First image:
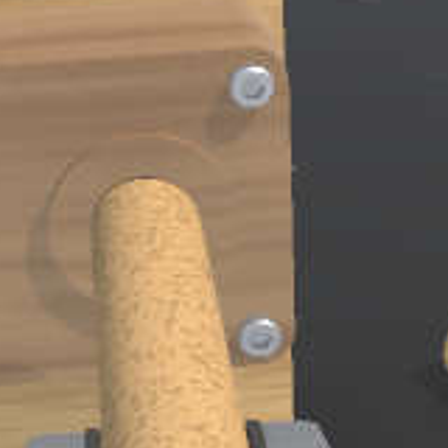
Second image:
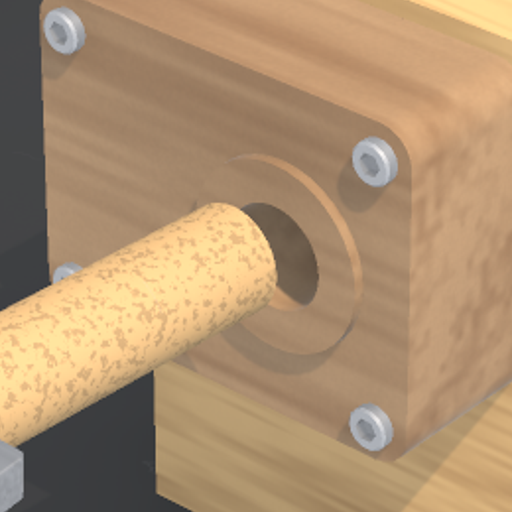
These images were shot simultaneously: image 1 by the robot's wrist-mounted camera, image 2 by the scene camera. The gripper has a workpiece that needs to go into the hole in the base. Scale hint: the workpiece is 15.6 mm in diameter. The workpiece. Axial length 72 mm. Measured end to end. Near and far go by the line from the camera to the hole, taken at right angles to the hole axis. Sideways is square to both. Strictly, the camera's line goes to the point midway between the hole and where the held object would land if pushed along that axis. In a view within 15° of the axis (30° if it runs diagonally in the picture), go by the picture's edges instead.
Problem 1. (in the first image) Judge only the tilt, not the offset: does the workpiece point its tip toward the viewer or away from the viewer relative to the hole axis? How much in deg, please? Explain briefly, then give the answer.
Tip at (145, 229)
50 mm back along its center line: (172, 427)
If it were straight, that would be at (178, 438)
The difference has a component of 11.2 px toward the viewer
At about 7.82 px/mm, that's 11.2 / 7.82 = 1.4 mm
Its back end leans asin(1.4 / 50) = 2° that way, so its tip points away from the viewer
Final answer: Away, 2°
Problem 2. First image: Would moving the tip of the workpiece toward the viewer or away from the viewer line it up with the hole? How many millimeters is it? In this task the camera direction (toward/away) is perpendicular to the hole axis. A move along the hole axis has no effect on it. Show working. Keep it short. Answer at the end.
The first image: tip at (145, 229), hole at (144, 225)
The second image: tip at (232, 258), hole at (273, 257)
Let g be the gap along the axis, d the offset away from the first image's camera, and s the offset to the right in the first image
s ≈ 0.1 mm
In the first image it looks 0.6 mm out along the axis: 0.46 g + 0.89 d = 0.6
In the second image it looks 4.7 mm out along the axis: 0.77 g + 0.39 d - 0.51 s = 4.7
Solving: g = 7.9 mm, d = -3.4 mm
Final answer: Away, 3.4 mm
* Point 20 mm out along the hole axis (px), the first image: (154, 293)
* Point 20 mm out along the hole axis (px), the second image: (171, 317)
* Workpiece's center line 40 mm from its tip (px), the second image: (12, 376)
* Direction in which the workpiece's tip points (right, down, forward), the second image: [0.63, -0.32, 0.71]
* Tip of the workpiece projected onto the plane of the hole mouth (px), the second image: (272, 234)
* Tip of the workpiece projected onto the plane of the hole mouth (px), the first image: (141, 204)
